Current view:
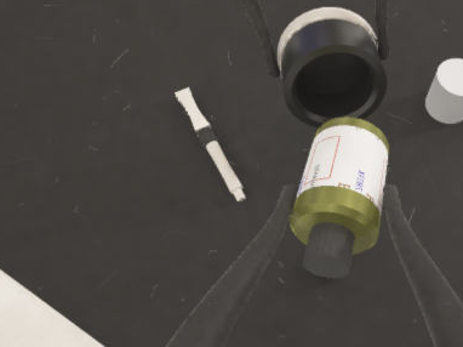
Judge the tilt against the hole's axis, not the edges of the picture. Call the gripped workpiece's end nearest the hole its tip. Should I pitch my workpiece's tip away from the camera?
No.
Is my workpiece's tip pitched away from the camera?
Yes.
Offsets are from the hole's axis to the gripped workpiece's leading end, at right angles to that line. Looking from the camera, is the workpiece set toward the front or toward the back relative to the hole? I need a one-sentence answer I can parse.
It is set toward the back.
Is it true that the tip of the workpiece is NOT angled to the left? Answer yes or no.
yes
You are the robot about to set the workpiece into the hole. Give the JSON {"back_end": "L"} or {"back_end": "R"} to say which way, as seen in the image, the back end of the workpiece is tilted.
{"back_end": "L"}
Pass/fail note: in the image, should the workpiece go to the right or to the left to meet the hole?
To the left
